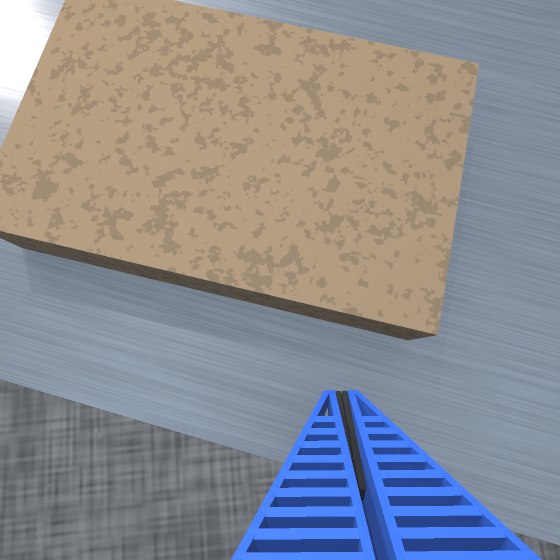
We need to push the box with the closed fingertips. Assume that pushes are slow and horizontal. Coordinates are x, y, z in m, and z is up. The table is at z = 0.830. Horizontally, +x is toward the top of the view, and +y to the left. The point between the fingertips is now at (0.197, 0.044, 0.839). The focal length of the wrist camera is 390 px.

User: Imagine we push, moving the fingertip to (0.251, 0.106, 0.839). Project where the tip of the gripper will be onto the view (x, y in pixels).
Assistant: (134, 214)

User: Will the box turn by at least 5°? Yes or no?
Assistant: Yes

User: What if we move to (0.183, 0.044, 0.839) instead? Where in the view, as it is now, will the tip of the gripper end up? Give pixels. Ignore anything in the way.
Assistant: (341, 450)
